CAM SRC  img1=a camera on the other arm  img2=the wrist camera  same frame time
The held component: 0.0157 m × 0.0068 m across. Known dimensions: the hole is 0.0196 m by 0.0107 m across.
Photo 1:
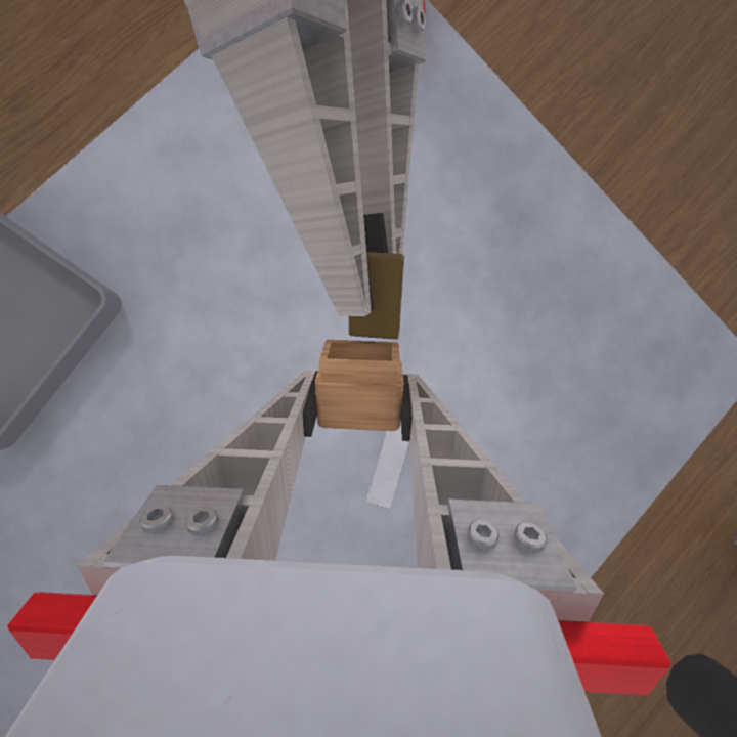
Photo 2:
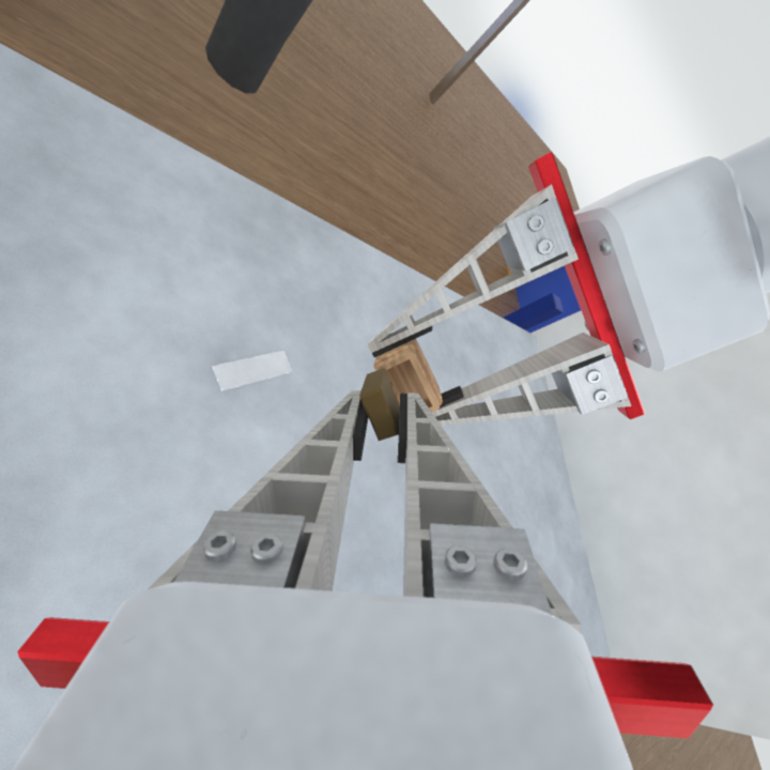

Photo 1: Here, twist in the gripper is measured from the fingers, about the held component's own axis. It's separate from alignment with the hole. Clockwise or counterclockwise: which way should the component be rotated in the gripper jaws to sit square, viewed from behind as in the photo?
Clockwise

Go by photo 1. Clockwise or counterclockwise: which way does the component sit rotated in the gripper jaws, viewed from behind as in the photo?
Counterclockwise

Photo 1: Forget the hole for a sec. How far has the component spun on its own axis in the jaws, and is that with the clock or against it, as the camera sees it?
23 degrees against the clock

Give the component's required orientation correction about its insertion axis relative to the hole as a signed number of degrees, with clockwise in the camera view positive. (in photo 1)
-6°

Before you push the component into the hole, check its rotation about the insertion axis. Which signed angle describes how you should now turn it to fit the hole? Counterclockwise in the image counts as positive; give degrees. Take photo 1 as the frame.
+6°

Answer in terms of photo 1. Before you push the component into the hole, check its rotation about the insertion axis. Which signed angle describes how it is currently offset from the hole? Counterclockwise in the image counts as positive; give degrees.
-6°

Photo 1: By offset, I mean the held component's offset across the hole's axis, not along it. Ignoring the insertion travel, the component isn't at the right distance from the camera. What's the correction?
Bring it closer to the camera.

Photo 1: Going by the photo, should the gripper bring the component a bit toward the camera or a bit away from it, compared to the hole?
A bit toward the camera, 8 mm.

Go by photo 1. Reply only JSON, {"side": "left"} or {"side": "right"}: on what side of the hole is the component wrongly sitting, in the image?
{"side": "right"}

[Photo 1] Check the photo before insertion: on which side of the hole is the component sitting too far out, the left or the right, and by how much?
The right, 4 mm
